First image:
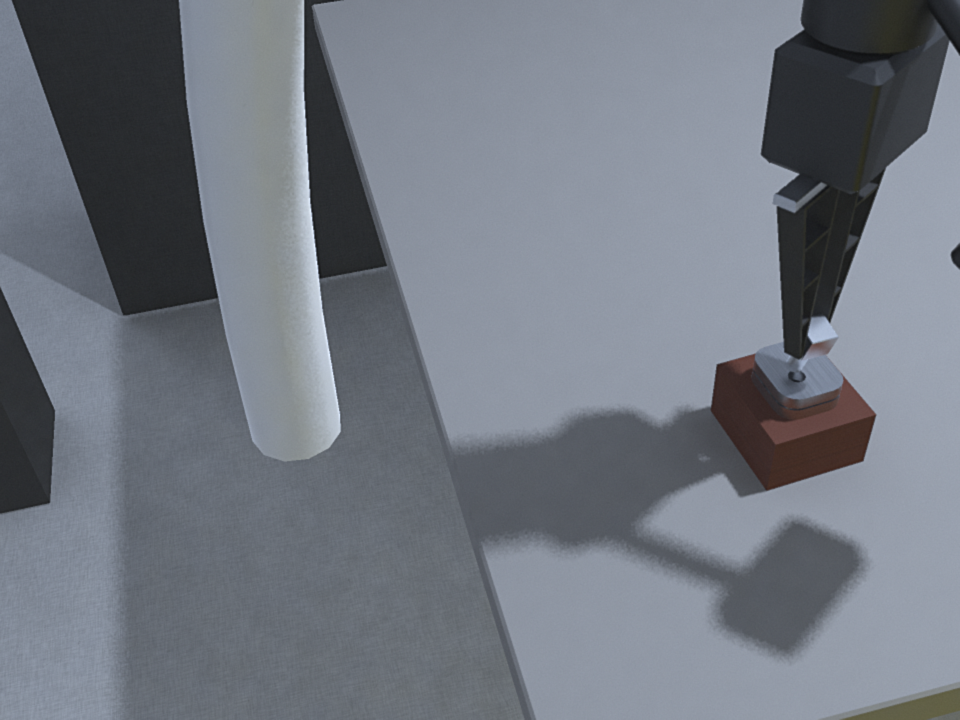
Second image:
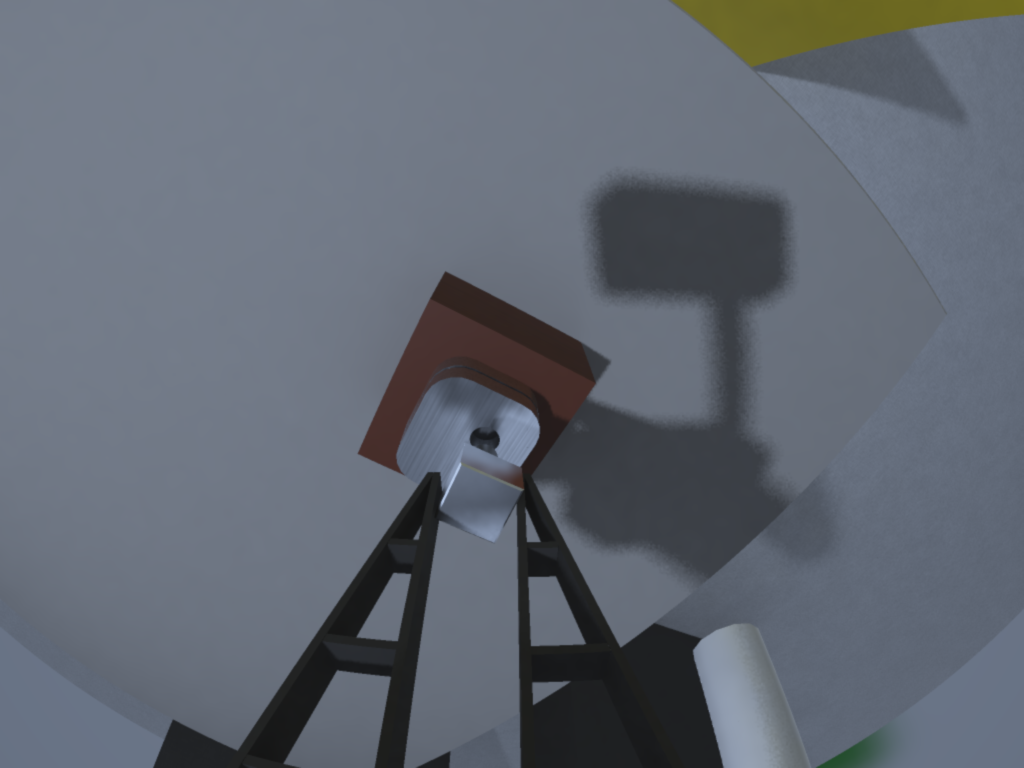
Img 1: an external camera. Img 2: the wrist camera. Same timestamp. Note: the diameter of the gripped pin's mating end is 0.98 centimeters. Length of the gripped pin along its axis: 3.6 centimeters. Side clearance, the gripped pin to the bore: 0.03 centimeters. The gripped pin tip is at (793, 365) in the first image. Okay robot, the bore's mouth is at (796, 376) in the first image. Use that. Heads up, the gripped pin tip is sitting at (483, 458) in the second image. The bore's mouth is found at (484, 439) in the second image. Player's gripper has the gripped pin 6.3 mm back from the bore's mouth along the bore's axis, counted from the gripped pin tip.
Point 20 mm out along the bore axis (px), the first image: (801, 350)
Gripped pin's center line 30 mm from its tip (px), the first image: (813, 334)
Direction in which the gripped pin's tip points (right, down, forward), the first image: [-0.14, 0.58, 0.80]
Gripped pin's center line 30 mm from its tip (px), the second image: (479, 495)
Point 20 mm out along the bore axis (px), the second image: (481, 475)
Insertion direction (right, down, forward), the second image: [0.00, -0.44, 0.90]
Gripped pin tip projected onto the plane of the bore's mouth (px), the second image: (484, 447)
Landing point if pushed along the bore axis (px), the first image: (792, 373)
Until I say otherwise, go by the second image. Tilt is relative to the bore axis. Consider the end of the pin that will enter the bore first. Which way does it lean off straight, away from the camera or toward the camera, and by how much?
Away from the camera, 15°
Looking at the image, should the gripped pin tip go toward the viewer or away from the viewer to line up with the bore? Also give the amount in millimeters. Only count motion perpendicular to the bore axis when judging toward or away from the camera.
Toward, 3 mm
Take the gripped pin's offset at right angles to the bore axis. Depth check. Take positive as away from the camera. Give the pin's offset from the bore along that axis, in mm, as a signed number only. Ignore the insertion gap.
+3
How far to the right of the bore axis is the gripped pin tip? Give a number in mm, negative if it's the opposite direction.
0
